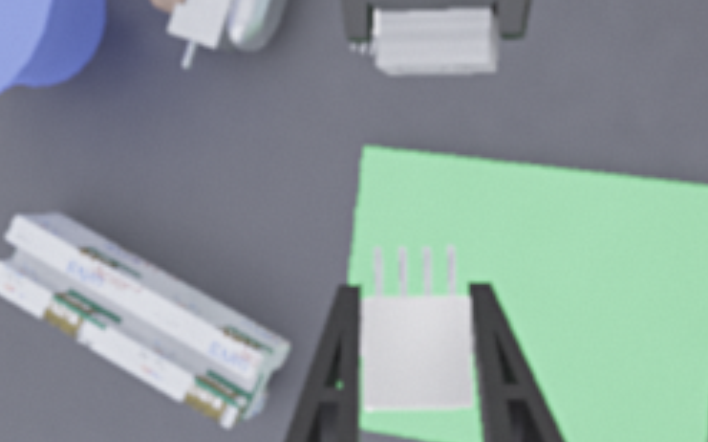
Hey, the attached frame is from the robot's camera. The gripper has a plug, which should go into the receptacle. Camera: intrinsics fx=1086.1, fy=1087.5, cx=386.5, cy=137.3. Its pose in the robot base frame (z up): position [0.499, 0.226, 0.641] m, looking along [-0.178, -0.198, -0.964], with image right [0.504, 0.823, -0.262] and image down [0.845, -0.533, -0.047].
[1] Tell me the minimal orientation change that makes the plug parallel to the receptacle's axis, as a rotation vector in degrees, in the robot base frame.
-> [2, 3, -4]
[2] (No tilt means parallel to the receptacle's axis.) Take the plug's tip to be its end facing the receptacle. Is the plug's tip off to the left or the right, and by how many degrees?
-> The left, 3°
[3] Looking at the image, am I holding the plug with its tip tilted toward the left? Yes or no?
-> Yes
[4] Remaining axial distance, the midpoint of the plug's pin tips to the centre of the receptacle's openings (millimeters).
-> 28.0 mm
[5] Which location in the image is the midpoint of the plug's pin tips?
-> (414,246)
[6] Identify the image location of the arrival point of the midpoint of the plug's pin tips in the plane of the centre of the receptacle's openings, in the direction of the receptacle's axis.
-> (419,55)
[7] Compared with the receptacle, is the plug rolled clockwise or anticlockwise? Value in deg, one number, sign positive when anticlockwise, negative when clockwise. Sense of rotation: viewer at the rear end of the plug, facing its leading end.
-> -17
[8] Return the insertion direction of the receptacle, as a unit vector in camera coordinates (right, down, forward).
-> [0.03, -0.99, 0.13]
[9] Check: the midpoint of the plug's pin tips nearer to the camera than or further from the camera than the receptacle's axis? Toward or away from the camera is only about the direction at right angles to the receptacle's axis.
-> nearer
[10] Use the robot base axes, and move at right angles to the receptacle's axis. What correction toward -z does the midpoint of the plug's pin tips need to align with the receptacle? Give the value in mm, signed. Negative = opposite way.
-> 10.0
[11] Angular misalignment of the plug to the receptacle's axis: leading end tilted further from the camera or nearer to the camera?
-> further
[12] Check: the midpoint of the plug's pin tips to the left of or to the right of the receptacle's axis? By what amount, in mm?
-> left, 2.7 mm
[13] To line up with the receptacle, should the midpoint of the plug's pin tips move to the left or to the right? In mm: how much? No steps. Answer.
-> right, 2.7 mm
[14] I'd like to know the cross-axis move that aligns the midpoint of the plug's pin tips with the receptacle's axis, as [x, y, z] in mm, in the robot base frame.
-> [0.9, -0.1, -10.0]
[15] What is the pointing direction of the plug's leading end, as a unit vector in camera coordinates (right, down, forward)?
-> [-0.02, -0.98, 0.21]
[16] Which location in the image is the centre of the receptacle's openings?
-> (437,68)
